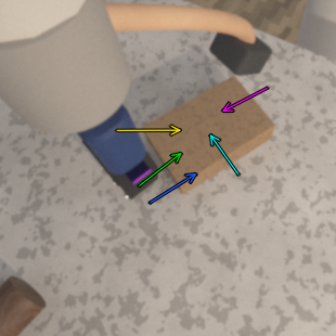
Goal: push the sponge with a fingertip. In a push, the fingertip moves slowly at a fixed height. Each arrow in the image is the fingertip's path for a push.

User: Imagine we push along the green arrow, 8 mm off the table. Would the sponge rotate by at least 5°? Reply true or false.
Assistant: false
